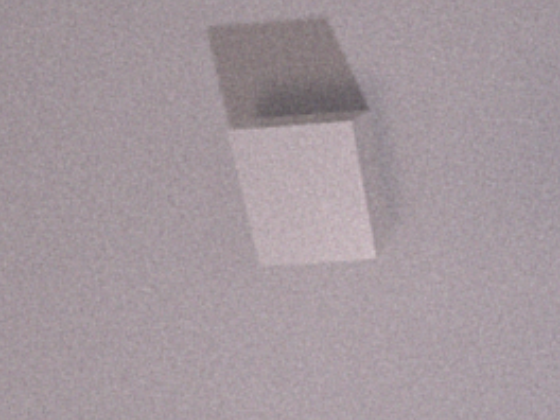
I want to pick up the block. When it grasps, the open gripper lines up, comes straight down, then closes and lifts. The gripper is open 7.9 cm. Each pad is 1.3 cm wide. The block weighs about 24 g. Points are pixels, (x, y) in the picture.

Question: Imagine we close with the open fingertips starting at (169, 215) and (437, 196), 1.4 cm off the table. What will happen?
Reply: It's held firmly, and lifts cleanly.
